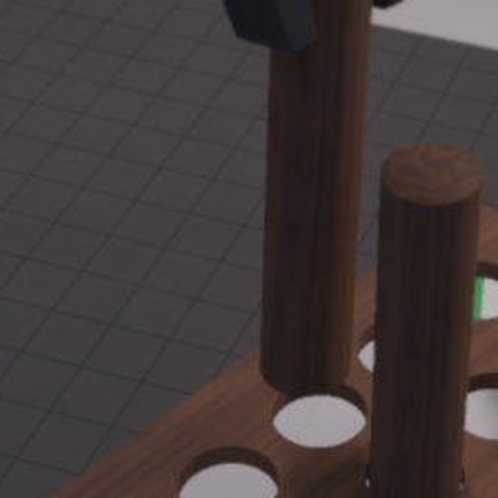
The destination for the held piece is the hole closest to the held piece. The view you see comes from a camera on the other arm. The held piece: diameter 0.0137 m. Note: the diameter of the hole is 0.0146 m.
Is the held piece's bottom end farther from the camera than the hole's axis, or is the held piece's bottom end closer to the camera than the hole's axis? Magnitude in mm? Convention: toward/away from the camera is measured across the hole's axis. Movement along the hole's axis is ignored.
farther, 2 mm
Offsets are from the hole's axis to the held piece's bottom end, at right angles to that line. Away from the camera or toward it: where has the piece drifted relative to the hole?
Away from it
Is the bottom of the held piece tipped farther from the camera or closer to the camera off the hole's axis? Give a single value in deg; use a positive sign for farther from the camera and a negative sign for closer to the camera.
-2
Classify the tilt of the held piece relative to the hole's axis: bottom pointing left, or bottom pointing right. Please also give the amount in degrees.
left, 1°
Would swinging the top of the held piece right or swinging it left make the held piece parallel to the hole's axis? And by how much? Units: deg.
left, 1°
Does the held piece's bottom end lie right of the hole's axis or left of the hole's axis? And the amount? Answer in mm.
left, 2 mm
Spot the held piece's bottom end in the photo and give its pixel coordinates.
(305, 366)
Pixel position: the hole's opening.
(319, 412)
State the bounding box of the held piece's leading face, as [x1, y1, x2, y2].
[260, 337, 350, 397]
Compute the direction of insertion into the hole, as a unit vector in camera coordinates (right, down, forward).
[-0.07, 0.86, 0.50]
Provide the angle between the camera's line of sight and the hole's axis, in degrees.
46°
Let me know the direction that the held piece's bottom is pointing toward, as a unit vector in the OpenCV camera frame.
[-0.09, 0.88, 0.47]
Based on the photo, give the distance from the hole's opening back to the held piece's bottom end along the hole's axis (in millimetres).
8 mm
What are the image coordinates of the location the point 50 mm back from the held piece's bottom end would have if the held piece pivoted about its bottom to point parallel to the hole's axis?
(308, 94)
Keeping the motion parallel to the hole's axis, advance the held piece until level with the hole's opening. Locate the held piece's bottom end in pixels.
(304, 403)
